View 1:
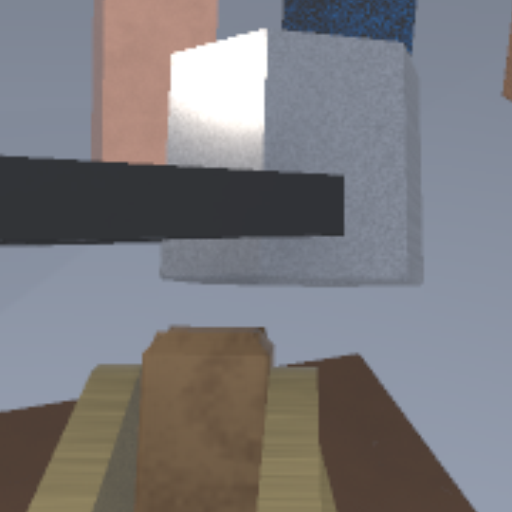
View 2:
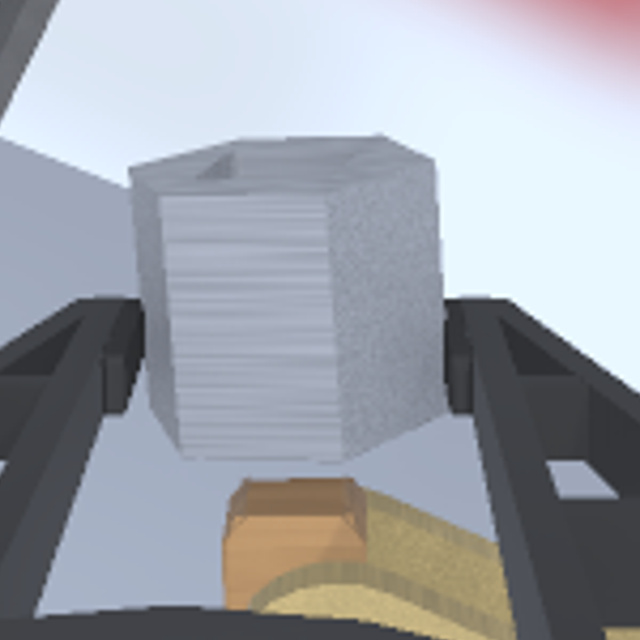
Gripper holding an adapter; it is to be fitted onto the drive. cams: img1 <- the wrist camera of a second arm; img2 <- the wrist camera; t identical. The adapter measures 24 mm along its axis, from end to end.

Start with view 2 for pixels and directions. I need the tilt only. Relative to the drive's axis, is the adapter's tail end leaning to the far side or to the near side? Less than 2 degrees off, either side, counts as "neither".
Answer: neither
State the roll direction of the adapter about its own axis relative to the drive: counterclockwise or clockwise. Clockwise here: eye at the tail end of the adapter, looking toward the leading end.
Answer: clockwise
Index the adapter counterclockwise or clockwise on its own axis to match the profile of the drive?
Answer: counterclockwise
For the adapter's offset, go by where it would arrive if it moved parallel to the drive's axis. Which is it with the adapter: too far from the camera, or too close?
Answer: Too far from the camera, 8.8 mm.
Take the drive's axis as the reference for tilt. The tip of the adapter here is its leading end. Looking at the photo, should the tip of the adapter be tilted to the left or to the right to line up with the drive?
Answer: To the left.
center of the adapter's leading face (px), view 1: (297, 282)
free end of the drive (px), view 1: (213, 329)
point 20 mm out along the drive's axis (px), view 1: (220, 140)
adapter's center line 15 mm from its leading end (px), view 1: (299, 143)
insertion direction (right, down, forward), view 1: [-0.01, 0.97, -0.24]
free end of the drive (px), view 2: (295, 496)
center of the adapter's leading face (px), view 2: (297, 412)
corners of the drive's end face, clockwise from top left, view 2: (241, 476), (354, 474), (354, 519), (233, 520)
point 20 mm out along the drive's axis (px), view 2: (291, 280)
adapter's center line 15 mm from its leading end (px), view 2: (285, 257)
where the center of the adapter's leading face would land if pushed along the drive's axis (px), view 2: (298, 461)
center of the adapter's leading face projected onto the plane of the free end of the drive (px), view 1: (296, 330)
